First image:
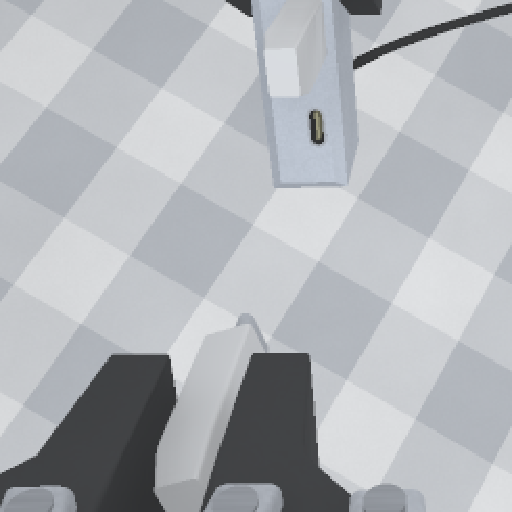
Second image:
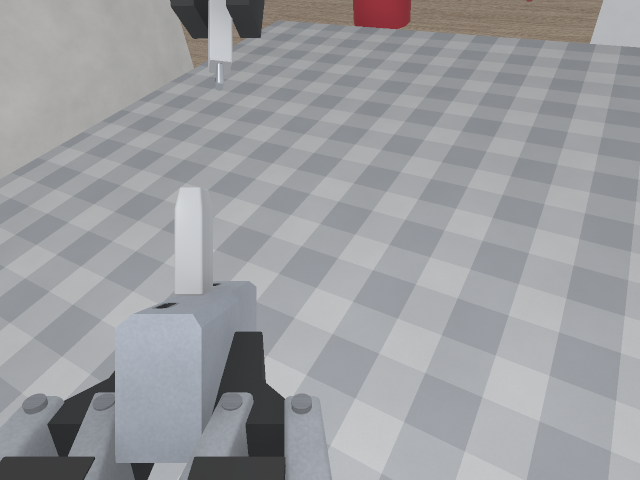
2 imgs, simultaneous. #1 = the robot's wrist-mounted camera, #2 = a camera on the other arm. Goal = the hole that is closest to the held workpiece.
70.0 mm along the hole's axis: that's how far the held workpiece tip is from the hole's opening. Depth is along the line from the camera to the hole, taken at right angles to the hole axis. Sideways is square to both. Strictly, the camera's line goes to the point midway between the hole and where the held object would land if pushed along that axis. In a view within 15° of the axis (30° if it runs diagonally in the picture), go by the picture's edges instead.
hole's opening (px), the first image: (316, 127)
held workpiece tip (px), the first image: (254, 333)
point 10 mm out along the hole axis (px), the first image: (310, 145)
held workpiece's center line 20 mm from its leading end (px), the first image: (224, 418)
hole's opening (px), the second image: (214, 284)
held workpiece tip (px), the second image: (219, 87)
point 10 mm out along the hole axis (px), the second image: (214, 255)
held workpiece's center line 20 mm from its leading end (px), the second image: (219, 31)
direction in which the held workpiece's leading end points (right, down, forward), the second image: [0.00, 1.00, 0.00]
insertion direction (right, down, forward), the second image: [0.00, 1.00, 0.00]
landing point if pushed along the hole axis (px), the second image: (220, 282)
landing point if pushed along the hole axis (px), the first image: (317, 153)
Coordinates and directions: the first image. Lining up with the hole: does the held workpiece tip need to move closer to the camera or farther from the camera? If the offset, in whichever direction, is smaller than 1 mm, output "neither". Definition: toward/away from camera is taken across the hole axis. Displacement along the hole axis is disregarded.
closer
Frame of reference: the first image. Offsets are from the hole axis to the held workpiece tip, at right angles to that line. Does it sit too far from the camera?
Yes.
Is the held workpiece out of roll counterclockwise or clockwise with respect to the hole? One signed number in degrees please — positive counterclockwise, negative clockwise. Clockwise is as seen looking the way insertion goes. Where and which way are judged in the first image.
17
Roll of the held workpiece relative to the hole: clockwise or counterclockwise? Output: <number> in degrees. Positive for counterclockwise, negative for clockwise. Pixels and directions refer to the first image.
17
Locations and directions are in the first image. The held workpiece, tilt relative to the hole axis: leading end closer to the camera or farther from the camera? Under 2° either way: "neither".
neither
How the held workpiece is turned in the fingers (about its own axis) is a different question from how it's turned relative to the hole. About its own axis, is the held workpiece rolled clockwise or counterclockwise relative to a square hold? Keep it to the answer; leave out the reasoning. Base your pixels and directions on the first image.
counterclockwise
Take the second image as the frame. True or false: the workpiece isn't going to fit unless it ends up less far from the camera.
True
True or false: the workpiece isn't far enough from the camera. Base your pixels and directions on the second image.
False
